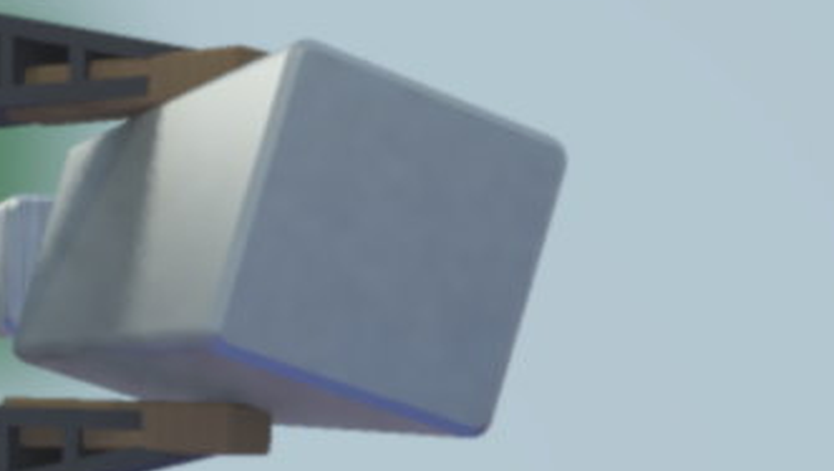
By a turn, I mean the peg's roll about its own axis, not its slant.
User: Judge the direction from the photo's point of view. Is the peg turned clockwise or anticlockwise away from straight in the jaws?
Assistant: Clockwise
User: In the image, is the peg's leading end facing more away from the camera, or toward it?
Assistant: Toward
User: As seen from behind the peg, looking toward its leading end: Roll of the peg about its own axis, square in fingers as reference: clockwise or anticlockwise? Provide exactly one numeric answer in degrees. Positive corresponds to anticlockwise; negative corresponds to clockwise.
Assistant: 16
